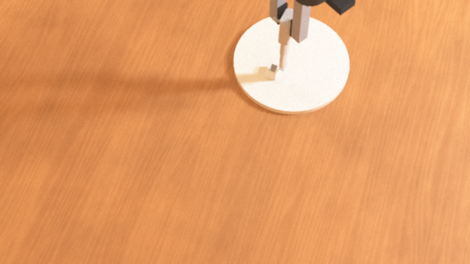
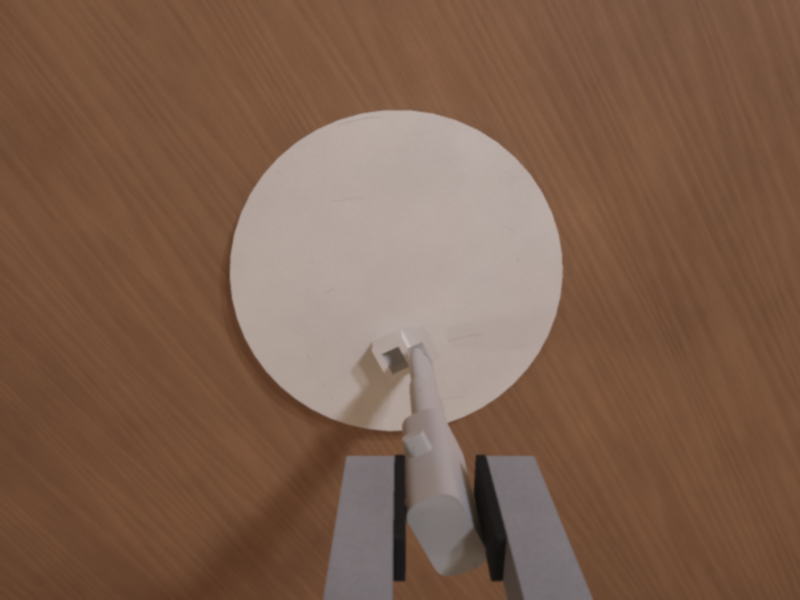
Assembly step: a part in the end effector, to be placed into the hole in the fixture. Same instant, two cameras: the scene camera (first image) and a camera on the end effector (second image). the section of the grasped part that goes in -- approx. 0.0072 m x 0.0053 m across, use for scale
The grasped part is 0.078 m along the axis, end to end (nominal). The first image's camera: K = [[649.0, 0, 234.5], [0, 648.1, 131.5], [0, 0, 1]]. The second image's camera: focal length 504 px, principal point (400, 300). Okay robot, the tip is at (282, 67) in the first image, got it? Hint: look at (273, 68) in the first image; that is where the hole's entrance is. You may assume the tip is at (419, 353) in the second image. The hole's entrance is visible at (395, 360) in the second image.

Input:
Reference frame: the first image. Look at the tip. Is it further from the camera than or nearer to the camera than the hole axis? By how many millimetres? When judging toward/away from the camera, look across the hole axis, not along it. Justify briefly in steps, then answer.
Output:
The first image: tip at (282, 67), hole at (273, 68)
The second image: tip at (419, 353), hole at (395, 360)
Let g be the gap along the axis, d the offset away from the first image's camera, and s the offset to the right in the first image
s ≈ 8.7 mm
In the first image it looks 0.8 mm out along the axis: 0.54 g + 0.84 d - 0.01 s = 0.8
In the second image it looks -1.8 mm out along the axis: 0.42 g - 0.67 d - 0.61 s = -1.8
Solving: g = 5.0 mm, d = -2.1 mm
Answer: Nearer, 2.1 mm

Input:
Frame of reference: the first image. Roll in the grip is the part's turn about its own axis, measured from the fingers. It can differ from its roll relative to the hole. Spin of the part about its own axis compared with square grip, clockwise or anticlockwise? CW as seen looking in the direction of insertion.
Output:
Anticlockwise
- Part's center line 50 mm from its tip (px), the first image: (286, 36)
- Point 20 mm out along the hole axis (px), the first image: (274, 56)
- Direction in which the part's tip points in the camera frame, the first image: [0.00, 0.45, 0.89]
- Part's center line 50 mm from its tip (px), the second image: (433, 444)
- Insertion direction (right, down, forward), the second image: [-0.03, -0.31, 0.95]
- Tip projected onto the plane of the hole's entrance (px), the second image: (418, 347)
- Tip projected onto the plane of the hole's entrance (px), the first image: (282, 70)

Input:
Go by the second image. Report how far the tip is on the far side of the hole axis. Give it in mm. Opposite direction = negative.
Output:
-3.8

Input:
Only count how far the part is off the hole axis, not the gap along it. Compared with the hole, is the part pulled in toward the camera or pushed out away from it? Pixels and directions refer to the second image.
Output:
Pulled in
